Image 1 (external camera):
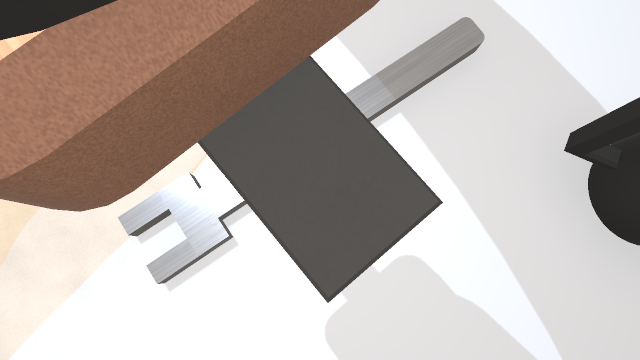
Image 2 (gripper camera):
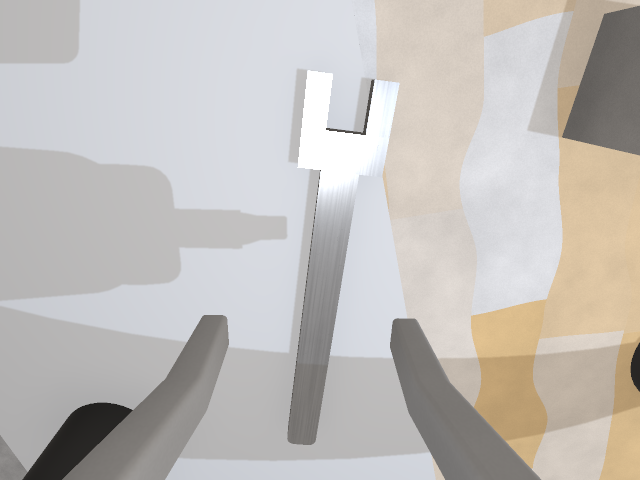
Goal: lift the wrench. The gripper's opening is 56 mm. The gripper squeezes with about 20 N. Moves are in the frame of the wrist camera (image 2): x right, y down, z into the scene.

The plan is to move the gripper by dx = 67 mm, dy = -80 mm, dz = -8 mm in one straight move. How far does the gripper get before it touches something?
All the way

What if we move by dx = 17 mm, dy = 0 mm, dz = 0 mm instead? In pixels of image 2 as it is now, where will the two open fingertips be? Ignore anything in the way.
[278, 331] and [440, 334]

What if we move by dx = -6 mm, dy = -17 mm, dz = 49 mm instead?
[239, 269] and [358, 271]

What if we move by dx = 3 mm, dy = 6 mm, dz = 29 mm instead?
[251, 329] and [385, 331]

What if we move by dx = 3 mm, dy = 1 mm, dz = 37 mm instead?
[253, 313] and [381, 315]

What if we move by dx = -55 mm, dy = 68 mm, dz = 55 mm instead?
[141, 446] and [257, 447]

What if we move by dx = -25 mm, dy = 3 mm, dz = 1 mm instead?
[156, 338] and [319, 341]

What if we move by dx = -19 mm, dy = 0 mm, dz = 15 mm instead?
[186, 322] and [333, 324]

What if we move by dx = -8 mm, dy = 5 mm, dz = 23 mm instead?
[220, 330] and [360, 333]
